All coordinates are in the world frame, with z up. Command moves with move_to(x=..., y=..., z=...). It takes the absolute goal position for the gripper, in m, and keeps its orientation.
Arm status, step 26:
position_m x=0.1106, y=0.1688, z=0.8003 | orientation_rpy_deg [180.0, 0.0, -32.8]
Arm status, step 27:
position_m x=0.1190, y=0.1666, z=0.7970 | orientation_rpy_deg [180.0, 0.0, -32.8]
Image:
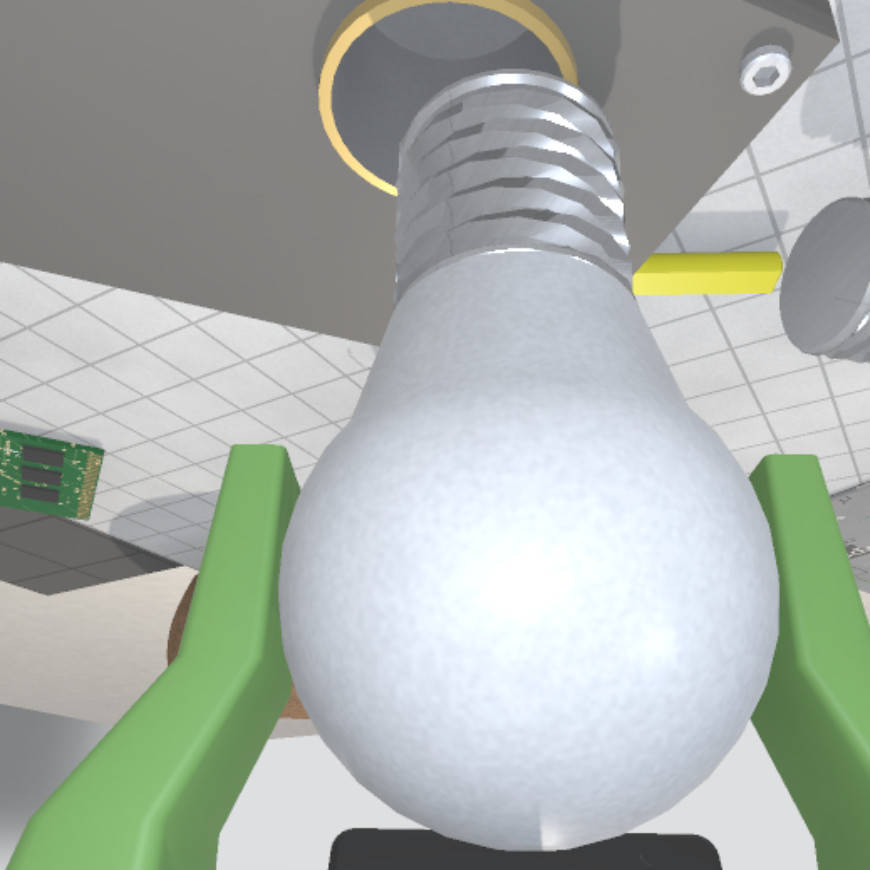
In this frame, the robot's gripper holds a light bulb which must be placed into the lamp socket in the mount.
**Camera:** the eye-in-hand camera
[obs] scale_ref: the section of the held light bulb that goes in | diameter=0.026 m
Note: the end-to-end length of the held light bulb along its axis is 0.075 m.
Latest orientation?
[180.0, 0.0, -32.8]
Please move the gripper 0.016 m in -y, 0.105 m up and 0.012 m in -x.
move_to(x=0.1070, y=0.1506, z=0.9020)
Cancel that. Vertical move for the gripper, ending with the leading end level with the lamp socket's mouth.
move_to(x=0.1190, y=0.1666, z=0.7947)
